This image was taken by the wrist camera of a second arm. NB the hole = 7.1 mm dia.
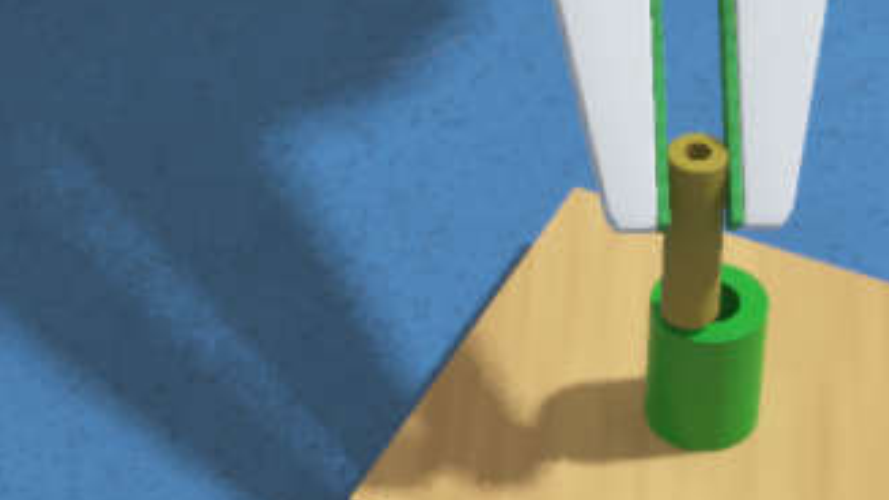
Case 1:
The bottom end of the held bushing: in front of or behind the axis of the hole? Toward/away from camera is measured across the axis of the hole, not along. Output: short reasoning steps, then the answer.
Tip at (689, 308), hole at (709, 301)
Gap along the axis ≈ 1.4 mm
Pushed straight in, it lands at (688, 317)
Its miss has a component of 17.9 px toward the viewer
Scale that way ≈ 6.14 px/mm
Offset = 17.9 / 6.14 = 2.9 mm
So: in front

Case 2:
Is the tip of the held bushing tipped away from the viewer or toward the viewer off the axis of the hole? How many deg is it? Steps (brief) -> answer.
If it were straight, the held bushing would be seen about 47° from end-on
It's seen about 47° from end-on
Its upper end leans 47 - 47 = 0°
So: 0 degrees

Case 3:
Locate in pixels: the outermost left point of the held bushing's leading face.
(660, 306)

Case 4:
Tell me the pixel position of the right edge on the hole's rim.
(741, 303)

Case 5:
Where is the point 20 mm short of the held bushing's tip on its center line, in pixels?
(696, 168)

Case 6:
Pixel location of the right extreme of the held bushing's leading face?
(718, 310)

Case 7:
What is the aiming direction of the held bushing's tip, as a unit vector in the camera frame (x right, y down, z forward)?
[0.03, 0.71, 0.70]
